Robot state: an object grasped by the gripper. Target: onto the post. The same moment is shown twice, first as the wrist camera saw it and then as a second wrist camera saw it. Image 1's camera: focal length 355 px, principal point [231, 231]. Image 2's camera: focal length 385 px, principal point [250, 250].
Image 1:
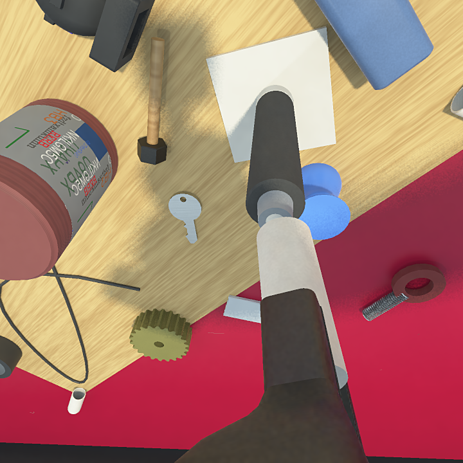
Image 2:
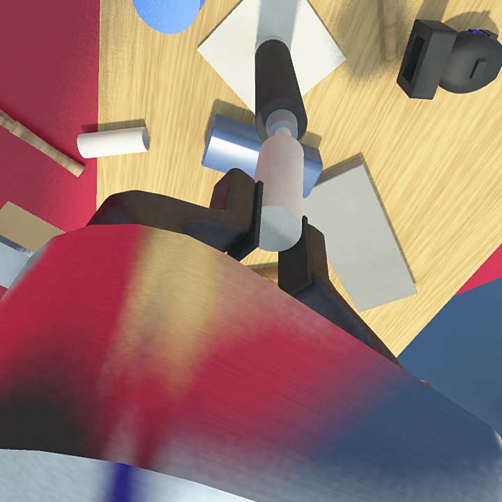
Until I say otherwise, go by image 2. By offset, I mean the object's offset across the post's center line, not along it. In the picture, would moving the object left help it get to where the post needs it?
No
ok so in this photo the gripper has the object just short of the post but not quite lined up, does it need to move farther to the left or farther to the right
farther to the right
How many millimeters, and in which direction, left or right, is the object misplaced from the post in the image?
1.3 mm, left
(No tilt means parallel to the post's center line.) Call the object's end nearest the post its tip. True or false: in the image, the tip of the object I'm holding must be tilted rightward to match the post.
False
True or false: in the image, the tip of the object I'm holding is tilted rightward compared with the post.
True
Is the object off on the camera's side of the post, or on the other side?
the other side
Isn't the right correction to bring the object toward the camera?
Yes
